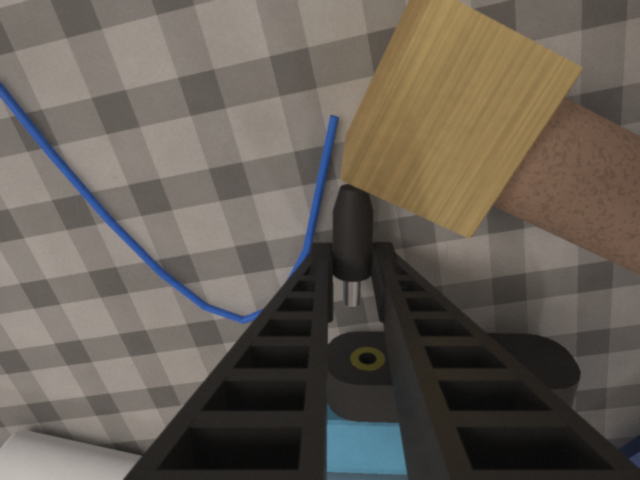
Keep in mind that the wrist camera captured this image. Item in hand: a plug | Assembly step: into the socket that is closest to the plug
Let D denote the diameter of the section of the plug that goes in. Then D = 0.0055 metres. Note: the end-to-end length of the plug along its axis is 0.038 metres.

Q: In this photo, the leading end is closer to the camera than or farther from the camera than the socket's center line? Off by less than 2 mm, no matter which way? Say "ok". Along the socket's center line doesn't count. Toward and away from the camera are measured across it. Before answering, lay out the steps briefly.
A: Leading end at [351, 304], socket at [367, 358]
Gap along the axis ≈ 18.6 mm
Pushed straight in, it lands at [351, 351]
Its miss has a component of 6.2 px farther from the camera
Scale that way ≈ 2.03 px/mm
Offset = 6.2 / 2.03 = 3.1 mm
=> Farther
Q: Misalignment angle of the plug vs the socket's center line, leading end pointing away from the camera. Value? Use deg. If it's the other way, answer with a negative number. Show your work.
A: If it were straight, the plug would be seen about 56° from end-on
It's seen about 60° from end-on
Its tail end leans 60 - 56 = 4° farther from the camera, so its leading end points closer to the camera
=> -4
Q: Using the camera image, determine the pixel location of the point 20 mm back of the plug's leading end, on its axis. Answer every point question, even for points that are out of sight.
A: [352, 245]
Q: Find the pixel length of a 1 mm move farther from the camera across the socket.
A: 2.1
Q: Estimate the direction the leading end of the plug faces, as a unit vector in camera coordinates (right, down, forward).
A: [0.00, 0.93, 0.37]
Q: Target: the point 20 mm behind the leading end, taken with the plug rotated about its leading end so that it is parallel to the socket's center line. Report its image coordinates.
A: [351, 247]
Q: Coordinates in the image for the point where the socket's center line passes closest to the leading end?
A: [368, 310]
